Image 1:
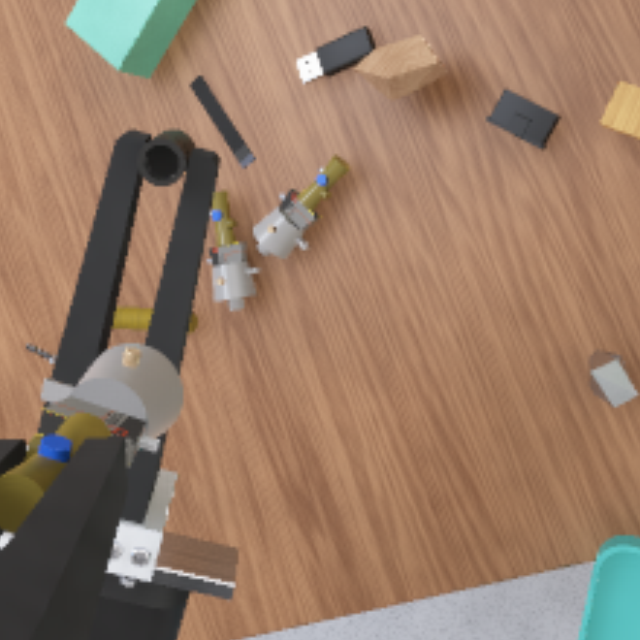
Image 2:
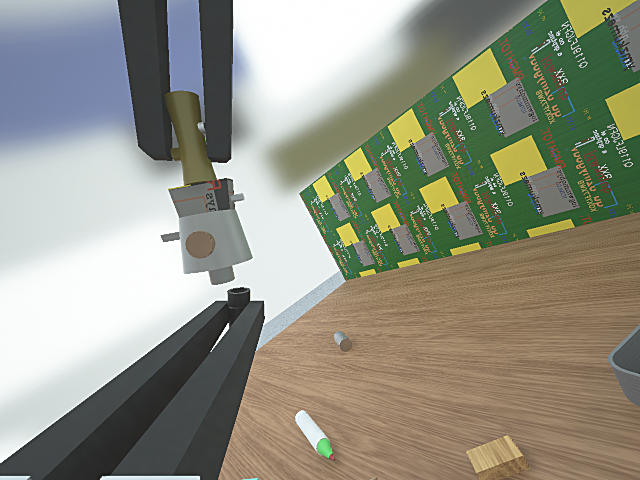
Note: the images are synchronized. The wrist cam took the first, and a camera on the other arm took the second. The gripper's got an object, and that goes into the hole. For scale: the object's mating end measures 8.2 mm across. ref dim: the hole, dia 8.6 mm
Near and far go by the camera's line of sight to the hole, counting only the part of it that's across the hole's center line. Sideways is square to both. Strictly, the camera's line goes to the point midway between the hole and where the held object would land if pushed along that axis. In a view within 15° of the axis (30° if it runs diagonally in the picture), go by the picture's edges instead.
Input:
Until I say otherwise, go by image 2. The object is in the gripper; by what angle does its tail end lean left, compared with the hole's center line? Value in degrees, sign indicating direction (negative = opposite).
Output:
+9
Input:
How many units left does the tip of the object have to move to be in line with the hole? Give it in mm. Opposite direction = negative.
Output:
-6.1
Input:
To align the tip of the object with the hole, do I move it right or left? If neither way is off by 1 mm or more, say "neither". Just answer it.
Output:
Right
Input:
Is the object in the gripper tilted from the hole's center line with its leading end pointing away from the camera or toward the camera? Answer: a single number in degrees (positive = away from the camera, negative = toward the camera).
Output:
-5
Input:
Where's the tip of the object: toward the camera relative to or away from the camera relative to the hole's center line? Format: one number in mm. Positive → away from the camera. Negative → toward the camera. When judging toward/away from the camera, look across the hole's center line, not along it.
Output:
-49.7
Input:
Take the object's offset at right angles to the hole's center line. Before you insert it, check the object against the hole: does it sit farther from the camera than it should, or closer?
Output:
Closer
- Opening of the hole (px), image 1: (161, 162)
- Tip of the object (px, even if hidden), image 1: (144, 383)
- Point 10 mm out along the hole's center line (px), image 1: (154, 168)
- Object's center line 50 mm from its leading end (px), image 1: (49, 473)
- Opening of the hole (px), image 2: (238, 290)
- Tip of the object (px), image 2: (223, 281)
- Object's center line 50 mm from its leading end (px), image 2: (190, 135)
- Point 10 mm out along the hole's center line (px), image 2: (238, 271)
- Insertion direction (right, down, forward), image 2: [0.00, 0.99, 0.13]
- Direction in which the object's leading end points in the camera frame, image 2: [0.18, 0.98, 0.11]
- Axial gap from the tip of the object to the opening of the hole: 18.3 mm
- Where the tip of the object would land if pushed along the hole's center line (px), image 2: (225, 331)
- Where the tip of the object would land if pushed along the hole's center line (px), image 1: (156, 355)
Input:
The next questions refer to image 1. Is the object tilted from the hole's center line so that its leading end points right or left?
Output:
Right
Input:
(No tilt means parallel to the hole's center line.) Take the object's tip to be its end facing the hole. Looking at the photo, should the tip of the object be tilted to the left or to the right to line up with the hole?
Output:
To the left.
